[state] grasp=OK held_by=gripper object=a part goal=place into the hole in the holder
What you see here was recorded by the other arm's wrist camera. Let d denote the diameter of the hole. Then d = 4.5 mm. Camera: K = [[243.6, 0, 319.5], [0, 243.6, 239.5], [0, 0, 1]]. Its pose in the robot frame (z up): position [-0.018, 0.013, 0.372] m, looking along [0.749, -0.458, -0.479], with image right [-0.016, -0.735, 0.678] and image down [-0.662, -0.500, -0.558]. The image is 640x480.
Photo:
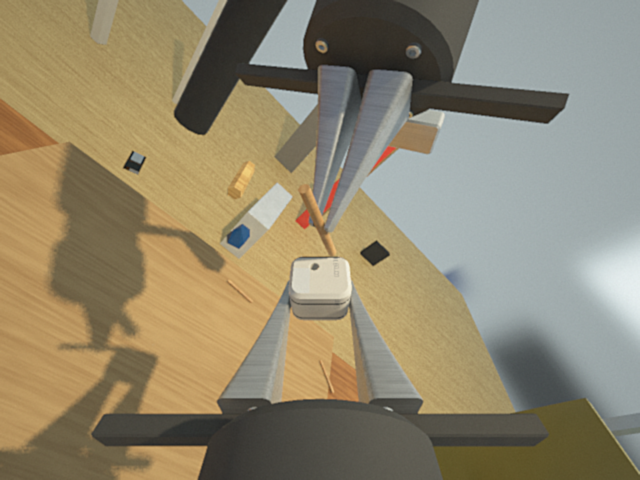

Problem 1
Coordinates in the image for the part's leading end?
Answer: [332, 252]
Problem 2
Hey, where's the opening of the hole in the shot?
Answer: [314, 266]
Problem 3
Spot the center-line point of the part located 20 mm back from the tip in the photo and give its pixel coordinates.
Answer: [322, 230]
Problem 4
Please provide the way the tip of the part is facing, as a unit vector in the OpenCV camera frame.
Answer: [0.25, 0.52, 0.81]
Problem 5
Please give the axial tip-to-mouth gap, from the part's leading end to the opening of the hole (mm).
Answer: 2.8
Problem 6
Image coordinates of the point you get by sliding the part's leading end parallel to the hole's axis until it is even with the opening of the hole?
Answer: [331, 256]
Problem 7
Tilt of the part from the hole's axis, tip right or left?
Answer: right
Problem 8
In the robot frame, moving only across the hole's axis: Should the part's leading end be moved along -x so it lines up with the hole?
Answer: yes
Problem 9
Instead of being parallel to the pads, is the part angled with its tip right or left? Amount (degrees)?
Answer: 8° right
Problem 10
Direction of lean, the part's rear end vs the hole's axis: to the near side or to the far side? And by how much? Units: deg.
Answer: 14° to the near side
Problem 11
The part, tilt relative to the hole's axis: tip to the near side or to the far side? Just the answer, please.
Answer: far side
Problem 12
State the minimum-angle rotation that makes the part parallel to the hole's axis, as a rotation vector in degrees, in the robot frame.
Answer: [15, 10, -8]
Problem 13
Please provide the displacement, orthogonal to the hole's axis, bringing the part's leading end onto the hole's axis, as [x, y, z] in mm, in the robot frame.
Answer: [-6.6, 6.3, -6.2]
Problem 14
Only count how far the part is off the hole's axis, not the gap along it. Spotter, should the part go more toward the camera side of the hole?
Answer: Yes
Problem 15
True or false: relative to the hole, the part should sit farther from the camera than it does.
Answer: False
